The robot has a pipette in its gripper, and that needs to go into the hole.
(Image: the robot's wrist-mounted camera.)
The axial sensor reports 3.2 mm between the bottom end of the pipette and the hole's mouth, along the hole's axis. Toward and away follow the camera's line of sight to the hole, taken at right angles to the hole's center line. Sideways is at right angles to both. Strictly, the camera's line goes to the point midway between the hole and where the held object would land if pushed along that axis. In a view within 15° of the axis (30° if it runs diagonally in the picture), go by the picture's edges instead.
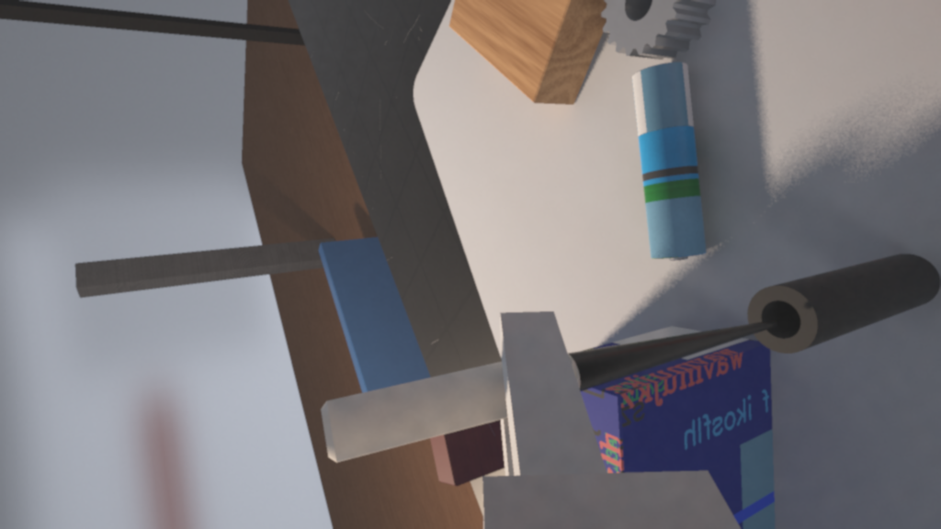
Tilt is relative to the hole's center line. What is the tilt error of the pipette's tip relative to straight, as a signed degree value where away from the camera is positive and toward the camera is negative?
-12°

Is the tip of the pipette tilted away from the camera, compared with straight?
No
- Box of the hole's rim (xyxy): [761, 300, 800, 338]
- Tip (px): [774, 323]
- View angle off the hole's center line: 31 degrees
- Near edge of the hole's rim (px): [798, 313]
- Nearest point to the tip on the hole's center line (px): [771, 322]

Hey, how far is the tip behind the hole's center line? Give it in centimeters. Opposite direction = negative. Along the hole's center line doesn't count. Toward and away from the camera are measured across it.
-0.05
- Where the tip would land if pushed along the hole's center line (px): [783, 320]
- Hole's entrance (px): [780, 319]
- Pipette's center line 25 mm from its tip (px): [671, 348]
